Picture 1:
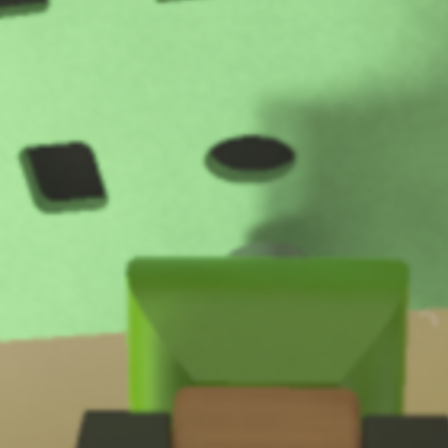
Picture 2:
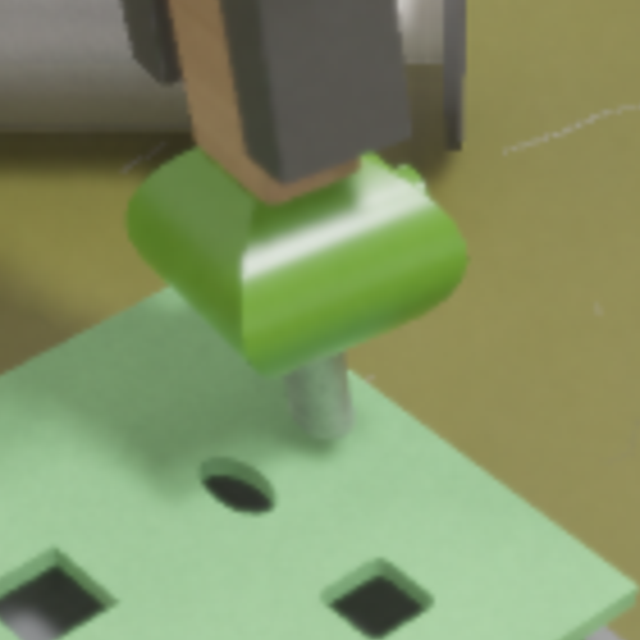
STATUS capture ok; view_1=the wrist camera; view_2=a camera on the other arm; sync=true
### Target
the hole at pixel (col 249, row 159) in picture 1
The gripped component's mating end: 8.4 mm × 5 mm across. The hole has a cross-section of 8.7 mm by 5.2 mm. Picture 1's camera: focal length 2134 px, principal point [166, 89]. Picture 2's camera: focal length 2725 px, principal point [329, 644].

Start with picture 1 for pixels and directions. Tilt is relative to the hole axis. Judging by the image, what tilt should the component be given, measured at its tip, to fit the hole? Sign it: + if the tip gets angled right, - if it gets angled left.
9.2°
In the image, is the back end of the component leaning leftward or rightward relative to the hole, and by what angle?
Rightward, 9.2°
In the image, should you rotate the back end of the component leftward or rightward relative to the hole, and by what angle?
Leftward, 9.2°
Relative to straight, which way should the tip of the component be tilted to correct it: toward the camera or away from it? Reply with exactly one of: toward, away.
toward
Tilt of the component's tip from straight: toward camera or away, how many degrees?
Away, 7.1°
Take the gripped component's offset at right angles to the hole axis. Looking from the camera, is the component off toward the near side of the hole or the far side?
Far side
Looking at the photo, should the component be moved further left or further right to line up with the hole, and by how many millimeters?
Further left, 4.6 mm
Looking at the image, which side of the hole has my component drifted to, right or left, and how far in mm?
Right, 4.6 mm
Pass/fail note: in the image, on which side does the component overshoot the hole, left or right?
Right
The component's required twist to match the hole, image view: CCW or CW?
CCW
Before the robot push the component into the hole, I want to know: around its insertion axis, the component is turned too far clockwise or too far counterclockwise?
Too far clockwise
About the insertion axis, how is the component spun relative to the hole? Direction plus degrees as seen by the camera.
CW 13.2°
